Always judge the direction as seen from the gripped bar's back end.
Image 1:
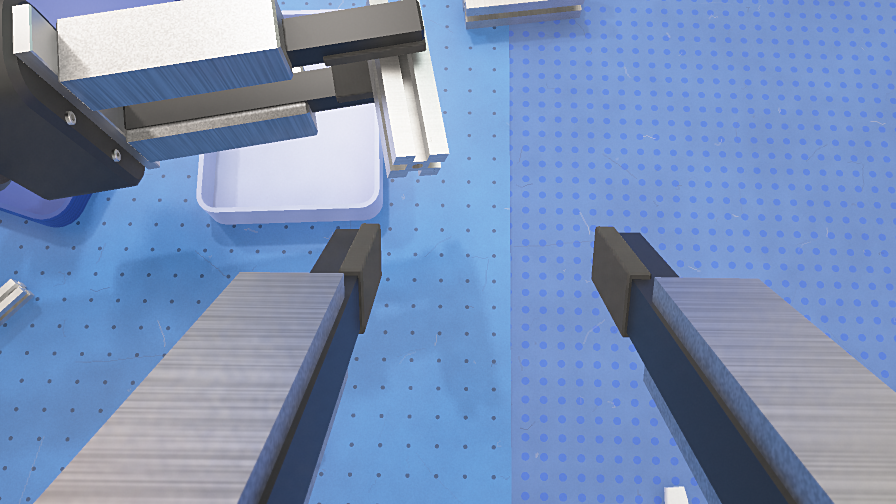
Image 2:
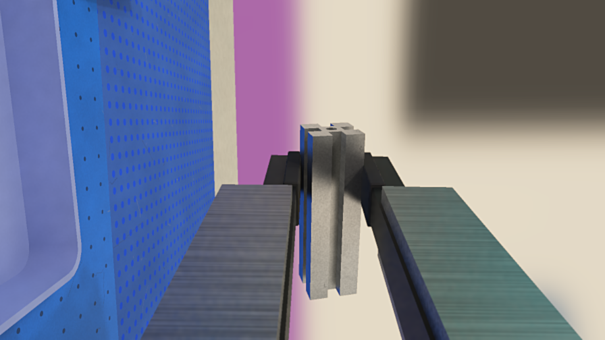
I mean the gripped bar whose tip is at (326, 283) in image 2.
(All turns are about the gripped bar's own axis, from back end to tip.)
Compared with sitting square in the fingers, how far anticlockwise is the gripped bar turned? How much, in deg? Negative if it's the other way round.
14
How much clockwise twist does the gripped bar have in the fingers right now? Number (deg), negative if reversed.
-14
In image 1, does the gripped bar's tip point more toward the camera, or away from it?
Toward
